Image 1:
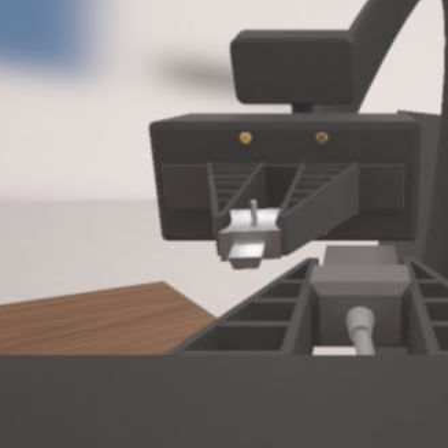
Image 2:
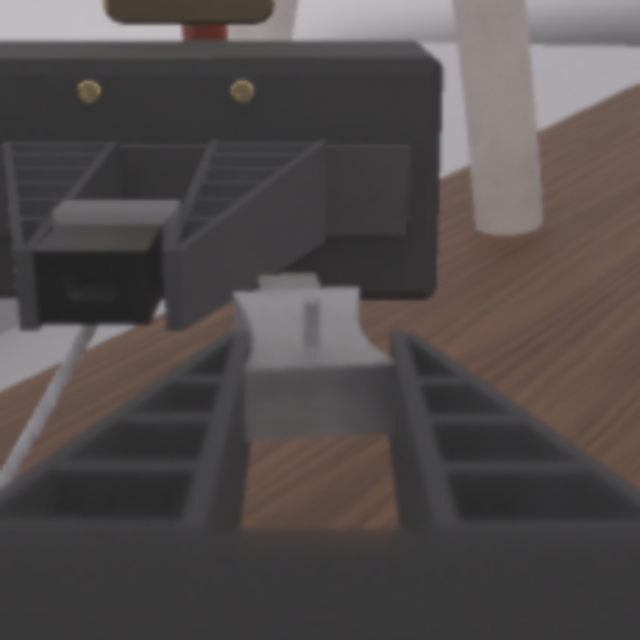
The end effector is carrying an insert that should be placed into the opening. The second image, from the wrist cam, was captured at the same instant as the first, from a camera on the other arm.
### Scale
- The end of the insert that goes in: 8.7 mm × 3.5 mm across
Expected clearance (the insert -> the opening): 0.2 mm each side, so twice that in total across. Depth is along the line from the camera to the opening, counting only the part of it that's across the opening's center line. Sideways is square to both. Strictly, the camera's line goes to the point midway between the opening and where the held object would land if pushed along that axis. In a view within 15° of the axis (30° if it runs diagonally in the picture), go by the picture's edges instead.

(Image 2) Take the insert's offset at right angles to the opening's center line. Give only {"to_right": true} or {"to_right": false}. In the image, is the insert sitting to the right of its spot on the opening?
{"to_right": true}
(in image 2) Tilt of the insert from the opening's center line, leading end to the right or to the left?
left
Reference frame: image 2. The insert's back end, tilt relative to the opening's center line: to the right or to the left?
right
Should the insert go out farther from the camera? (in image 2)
Yes
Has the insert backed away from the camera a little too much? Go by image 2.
No
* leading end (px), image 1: (245,263)
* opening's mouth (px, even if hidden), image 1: (360,267)
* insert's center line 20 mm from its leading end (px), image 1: (251,240)
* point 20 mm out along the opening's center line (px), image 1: (360,241)
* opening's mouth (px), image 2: (91,288)
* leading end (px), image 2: (286,285)
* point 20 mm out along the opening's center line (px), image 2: (58,335)
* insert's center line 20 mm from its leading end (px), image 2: (301,335)
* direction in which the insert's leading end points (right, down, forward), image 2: [-0.11, -0.29, 0.95]
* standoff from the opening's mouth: 0.6 mm
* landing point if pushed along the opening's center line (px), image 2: (286,283)
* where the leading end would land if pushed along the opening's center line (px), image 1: (244,264)
